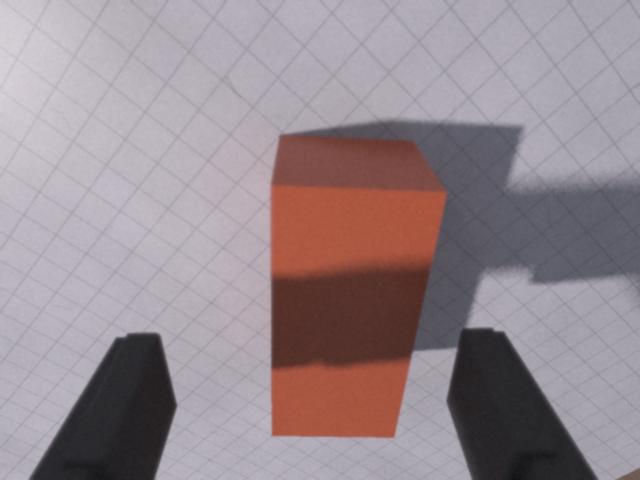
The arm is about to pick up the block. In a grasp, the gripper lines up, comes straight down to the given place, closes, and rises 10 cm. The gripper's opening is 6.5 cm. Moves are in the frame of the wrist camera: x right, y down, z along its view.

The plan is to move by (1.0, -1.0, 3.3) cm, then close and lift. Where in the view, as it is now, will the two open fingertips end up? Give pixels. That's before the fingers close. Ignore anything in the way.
(240, 304) and (453, 301)

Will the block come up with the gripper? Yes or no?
Yes
